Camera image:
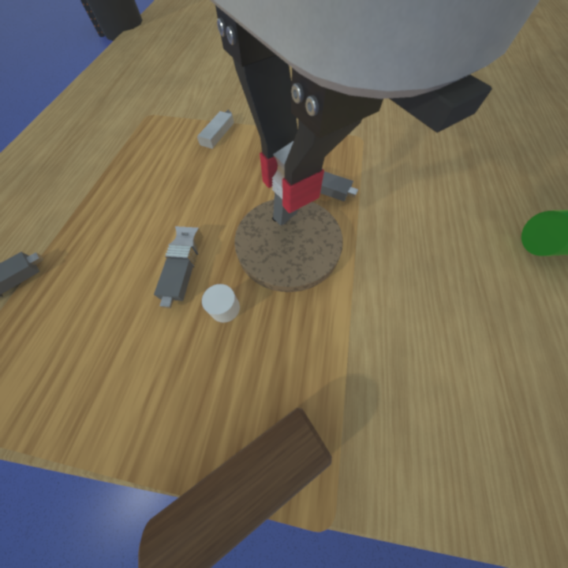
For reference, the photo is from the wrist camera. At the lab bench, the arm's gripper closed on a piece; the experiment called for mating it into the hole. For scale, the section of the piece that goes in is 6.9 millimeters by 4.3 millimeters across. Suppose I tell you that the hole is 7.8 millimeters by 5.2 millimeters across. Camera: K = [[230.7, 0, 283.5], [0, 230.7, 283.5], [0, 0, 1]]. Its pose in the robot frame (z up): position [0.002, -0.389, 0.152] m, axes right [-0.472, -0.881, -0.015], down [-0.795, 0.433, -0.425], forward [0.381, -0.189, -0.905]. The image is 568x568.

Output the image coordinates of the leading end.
[284, 220]
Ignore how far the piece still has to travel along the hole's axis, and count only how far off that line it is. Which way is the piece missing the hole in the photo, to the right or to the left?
It's missing it to the right.
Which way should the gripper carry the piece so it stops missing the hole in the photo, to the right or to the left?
It should carry it to the left.
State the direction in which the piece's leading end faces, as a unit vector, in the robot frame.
[0.15, 0.02, -0.99]
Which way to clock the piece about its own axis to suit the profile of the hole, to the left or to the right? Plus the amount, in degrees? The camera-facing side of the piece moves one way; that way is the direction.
Hard to tell from this view: somewhere between 4° left and 31° right. I'd look again from closer, or from another side.
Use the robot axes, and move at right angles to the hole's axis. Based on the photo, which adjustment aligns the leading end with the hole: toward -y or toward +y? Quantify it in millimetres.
+y, 3.7 mm
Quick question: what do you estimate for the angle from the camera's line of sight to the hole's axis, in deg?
41°
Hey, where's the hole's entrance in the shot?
[276, 217]
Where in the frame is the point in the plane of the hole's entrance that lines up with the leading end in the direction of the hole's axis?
[284, 221]
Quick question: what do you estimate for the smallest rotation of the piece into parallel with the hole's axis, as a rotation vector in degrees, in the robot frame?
[-1, 9, 0]
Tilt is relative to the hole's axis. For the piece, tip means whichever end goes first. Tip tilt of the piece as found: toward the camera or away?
As found, the tip is tilted 7° away from the camera.
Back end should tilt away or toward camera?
away
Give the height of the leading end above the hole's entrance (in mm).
0.8 mm
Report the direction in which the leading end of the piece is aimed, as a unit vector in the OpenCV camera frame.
[-0.08, 0.31, 0.95]
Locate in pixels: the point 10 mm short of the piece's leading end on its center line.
[285, 213]
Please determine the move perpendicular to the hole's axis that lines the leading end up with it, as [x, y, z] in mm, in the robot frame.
[6.4, 3.7, 0.0]
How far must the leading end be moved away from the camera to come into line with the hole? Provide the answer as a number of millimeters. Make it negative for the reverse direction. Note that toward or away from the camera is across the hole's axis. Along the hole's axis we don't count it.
4.2
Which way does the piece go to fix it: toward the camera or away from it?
Away from the camera, 4.2 mm.
